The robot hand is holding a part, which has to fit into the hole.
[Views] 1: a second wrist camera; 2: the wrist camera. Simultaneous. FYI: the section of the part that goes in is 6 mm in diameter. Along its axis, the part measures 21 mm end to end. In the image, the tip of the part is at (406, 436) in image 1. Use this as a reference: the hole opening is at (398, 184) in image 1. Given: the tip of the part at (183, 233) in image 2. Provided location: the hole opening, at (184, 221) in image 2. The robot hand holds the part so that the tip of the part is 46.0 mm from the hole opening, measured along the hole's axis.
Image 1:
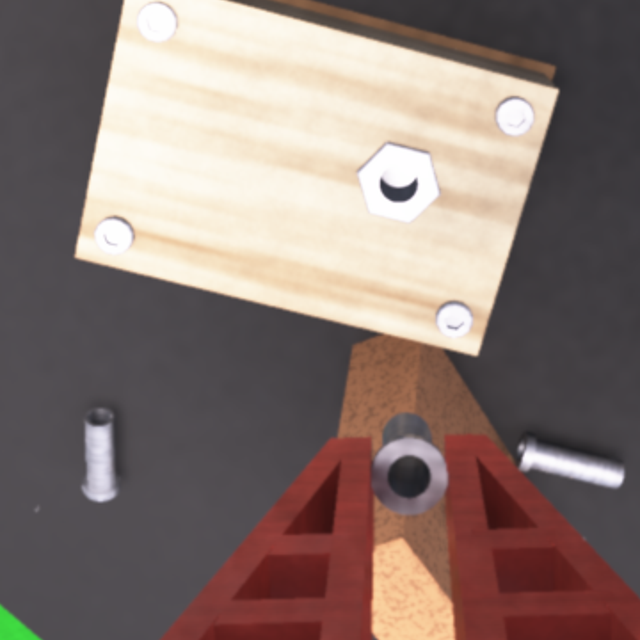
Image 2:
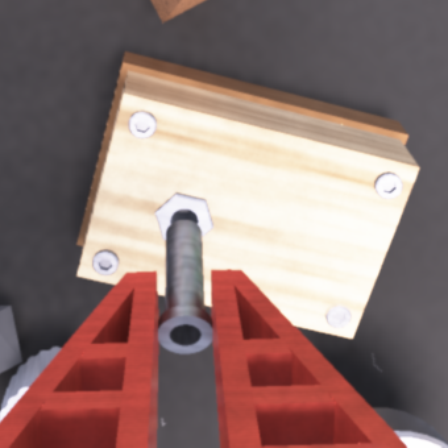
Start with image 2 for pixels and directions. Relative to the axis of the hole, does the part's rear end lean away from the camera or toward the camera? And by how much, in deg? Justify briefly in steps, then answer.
Tip at (183, 233)
20 mm back along its center line: (185, 327)
If it were straight, that would be at (185, 298)
The difference has a component of 31.5 px away from the camera
At about 6.0 px/mm, that's 31.5 / 6.0 = 5.2 mm
Its rear end leans asin(5.2 / 20) = 15° that way, so its tip points toward the camera
Answer: away, 15 deg
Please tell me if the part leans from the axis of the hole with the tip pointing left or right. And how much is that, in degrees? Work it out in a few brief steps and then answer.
Tip at (183, 233)
20 mm back along its center line: (185, 327)
If it were straight, that would be at (185, 298)
The difference has a component of 0.9 px left
At about 6.95 px/mm, that's 0.9 / 6.95 = 0.1 mm
Its rear end leans asin(0.1 / 20) = 0° that way
Answer: 0 deg
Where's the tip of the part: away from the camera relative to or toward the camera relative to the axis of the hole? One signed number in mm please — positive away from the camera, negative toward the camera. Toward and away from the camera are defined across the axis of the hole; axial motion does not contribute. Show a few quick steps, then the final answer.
Image 2: tip at (183, 233), hole at (184, 221)
Image 1: tip at (406, 436), hole at (398, 184)
Let g be the gap along the axis, d the offset away from image 2's camera, and s the offset to the right in image 2
s ≈ -0.1 mm
In image 2 it looks 2.0 mm out along the axis: 0.45 g + 0.9 d = 2.0
In image 1 it looks 31.2 mm out along the axis: 0.24 g - 0.97 d = 31.2
Solving: g = 46.0 mm, d = -20.8 mm
Answer: -20.8
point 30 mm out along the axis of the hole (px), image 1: (400, 239)
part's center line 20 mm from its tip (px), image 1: (409, 473)
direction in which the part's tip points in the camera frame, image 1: [-0.01, -0.03, 1.00]
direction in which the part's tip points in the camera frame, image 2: [-0.01, -0.58, 0.81]
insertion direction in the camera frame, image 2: [-0.01, -0.35, 0.94]
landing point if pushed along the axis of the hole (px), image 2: (181, 134)
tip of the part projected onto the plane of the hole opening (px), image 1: (403, 308)
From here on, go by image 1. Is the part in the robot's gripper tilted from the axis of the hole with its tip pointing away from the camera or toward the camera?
away
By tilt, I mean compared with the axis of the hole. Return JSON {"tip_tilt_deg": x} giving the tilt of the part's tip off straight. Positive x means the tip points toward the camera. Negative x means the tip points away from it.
{"tip_tilt_deg": -15}
